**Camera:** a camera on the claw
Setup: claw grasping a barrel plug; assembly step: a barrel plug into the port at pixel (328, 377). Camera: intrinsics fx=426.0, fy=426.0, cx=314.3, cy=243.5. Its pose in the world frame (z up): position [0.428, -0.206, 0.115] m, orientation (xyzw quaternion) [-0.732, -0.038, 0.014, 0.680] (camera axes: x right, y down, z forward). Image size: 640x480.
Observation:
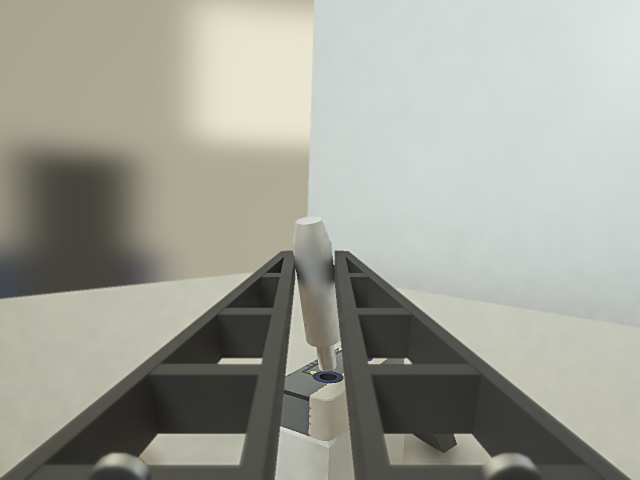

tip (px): [328, 368]
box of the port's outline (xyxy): [319, 373, 336, 380]
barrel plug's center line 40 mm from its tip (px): [312, 246]
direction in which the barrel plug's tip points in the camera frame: [0.12, 0.94, 0.33]
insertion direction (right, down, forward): [-0.03, 1.00, 0.07]
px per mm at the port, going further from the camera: 1.2
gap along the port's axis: 7 mm
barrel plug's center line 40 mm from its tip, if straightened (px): [332, 237]
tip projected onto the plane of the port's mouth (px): [327, 389]
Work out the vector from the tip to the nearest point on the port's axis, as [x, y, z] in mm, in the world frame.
[-0.2, 9.7, 0.0]
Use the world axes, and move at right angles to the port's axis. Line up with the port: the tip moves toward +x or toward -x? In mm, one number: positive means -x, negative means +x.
0
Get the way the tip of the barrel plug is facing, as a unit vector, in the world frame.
[0.13, 0.27, -0.95]
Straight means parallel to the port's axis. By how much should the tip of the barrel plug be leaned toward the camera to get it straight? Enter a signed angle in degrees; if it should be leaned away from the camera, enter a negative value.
15.5°
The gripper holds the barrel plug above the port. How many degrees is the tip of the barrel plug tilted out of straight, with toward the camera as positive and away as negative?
-15.5°
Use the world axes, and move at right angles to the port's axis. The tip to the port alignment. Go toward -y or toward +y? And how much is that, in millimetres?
+y, 10 mm
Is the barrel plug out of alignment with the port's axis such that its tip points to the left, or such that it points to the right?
right
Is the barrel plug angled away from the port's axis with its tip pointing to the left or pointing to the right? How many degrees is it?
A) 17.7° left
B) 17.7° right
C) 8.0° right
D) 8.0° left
C
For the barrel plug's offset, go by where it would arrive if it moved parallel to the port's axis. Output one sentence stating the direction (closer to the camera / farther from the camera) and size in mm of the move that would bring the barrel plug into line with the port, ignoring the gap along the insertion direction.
Move it 10 mm farther from the camera.
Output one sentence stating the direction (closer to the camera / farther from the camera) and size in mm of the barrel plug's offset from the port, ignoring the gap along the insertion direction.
The barrel plug is 10 mm closer to the camera.
